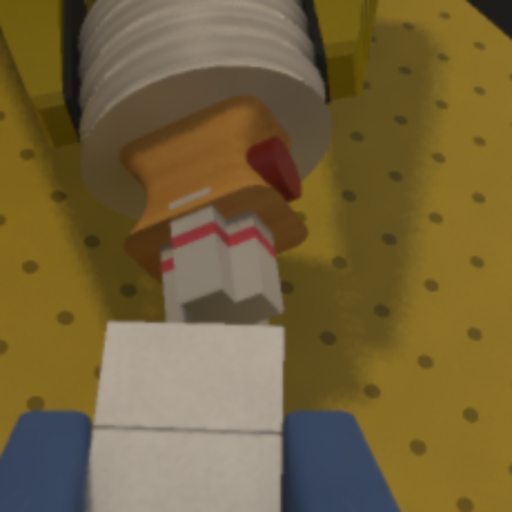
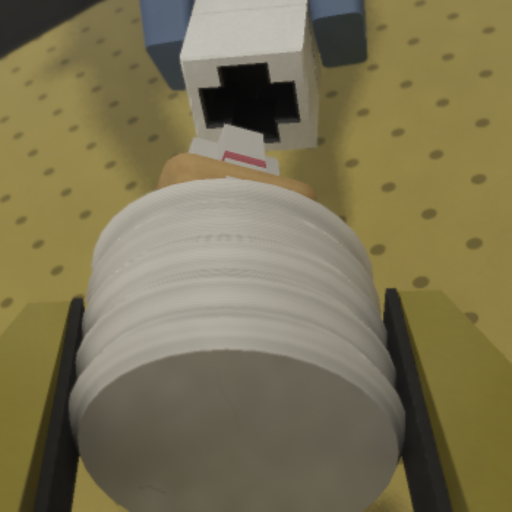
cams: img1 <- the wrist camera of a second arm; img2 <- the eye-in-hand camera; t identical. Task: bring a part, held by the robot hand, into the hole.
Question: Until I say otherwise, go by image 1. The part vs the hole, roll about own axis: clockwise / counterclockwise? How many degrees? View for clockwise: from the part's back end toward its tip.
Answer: 27.1° clockwise
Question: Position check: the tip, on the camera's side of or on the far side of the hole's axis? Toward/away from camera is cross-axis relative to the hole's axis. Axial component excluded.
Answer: far side
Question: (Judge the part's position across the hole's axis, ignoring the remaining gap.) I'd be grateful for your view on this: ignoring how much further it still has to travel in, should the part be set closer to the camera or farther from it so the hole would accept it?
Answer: closer
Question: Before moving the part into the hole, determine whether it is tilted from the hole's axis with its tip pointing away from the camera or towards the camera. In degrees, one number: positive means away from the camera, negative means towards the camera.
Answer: 4.0
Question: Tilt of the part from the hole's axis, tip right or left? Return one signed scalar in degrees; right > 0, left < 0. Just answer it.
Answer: 8.2
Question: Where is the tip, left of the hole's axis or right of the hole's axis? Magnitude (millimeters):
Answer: 2.8 mm right
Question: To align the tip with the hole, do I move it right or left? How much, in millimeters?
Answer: 2.8 mm left
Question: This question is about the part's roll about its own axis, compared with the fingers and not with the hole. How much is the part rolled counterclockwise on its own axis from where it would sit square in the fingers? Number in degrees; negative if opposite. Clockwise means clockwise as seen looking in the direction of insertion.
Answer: -19.6
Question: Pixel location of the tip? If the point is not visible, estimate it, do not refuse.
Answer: [225, 320]
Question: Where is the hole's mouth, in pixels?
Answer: [198, 370]
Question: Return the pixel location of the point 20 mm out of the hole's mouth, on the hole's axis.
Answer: [207, 239]
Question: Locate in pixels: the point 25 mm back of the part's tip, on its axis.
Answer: [207, 166]
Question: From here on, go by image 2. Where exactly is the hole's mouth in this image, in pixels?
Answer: [249, 105]
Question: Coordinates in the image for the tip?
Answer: [229, 162]
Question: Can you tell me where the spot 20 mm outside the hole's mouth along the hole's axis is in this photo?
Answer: [236, 186]
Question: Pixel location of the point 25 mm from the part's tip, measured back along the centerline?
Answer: [233, 267]
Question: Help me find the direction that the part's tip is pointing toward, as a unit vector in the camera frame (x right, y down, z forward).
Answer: [-0.01, -0.54, 0.84]
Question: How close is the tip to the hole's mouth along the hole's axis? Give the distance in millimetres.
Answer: 10.0 mm
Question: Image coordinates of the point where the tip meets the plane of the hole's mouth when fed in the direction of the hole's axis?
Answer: [236, 124]
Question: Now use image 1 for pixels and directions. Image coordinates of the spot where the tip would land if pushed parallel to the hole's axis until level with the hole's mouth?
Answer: [221, 388]
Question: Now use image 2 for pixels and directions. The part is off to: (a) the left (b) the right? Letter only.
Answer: a
